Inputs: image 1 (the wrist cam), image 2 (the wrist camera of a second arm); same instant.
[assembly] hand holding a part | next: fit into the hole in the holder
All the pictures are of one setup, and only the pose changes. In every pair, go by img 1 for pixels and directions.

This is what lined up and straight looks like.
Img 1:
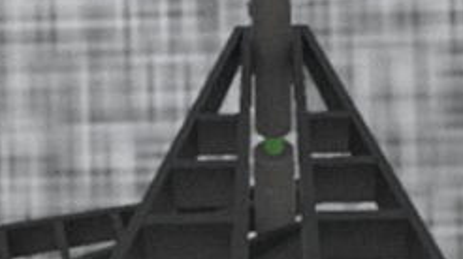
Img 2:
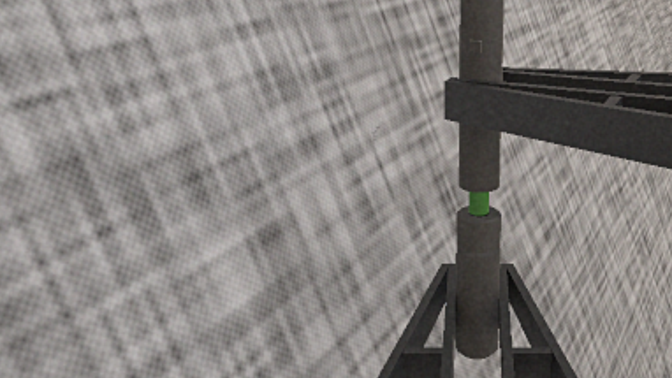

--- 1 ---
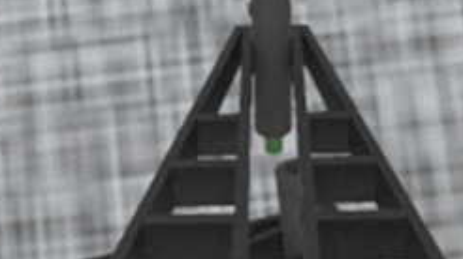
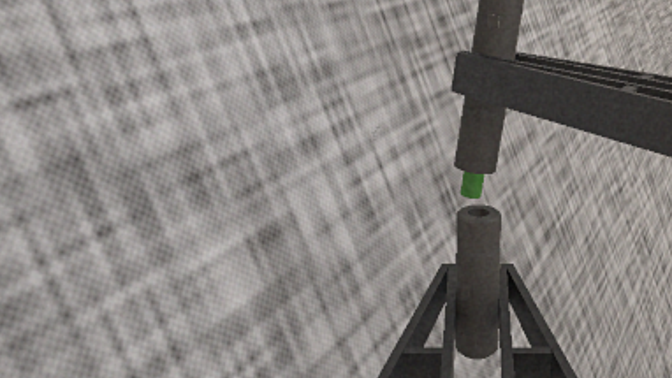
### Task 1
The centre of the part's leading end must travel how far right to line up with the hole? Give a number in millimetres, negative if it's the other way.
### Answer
3.6
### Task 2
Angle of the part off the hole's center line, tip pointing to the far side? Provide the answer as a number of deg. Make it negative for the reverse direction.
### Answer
7

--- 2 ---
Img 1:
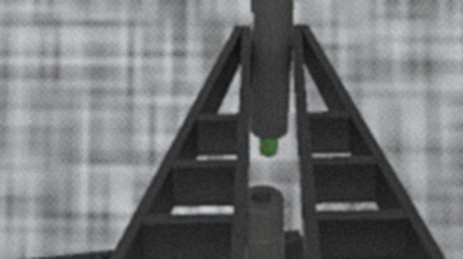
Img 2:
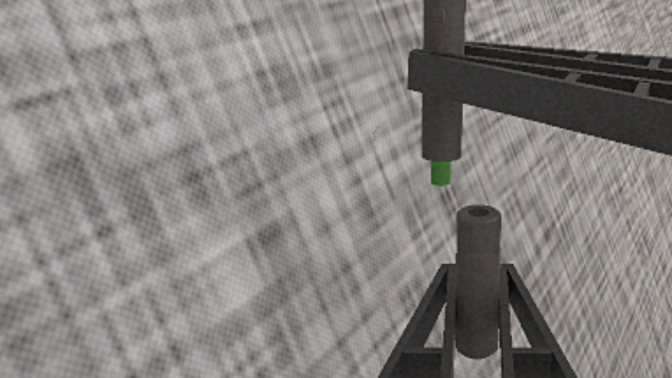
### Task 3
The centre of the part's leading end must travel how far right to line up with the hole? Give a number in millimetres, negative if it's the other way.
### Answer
-1.4
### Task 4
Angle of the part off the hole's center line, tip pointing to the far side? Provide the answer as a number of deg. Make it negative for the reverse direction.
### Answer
0

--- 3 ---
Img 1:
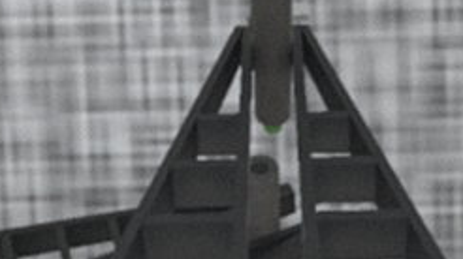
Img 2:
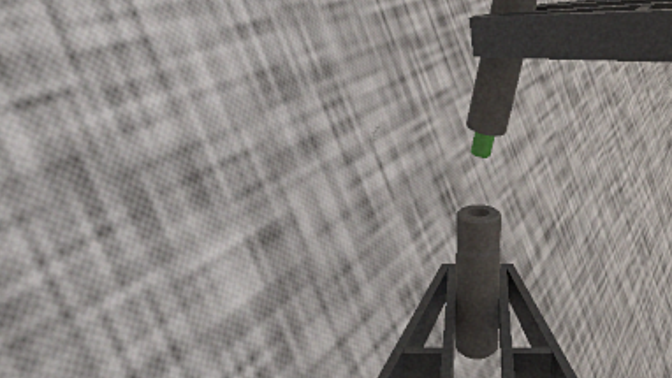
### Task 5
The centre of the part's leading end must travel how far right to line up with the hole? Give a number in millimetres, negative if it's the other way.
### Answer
-2.9
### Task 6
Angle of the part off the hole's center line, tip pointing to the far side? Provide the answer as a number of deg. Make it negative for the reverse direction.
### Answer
12

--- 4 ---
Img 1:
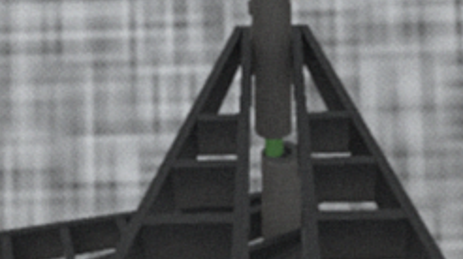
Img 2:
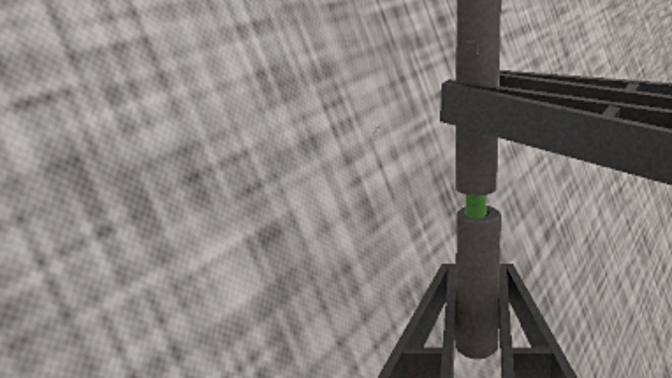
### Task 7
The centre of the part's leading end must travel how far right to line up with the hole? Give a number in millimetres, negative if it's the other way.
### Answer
1.5
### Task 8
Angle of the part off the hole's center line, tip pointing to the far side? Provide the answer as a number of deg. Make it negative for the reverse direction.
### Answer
0

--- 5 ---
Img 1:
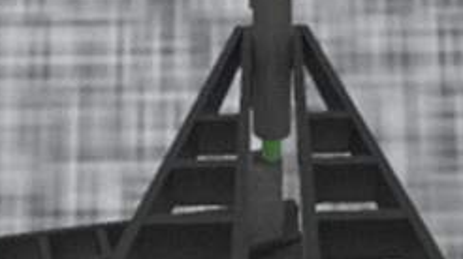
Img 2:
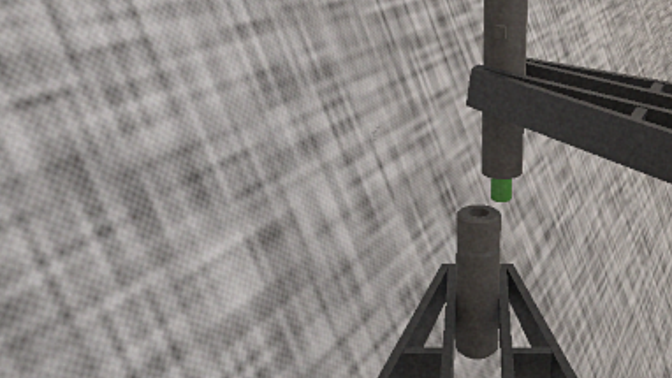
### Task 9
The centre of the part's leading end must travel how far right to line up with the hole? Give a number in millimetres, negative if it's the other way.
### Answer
-1.9
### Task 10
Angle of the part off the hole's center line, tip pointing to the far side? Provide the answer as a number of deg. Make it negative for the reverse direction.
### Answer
0
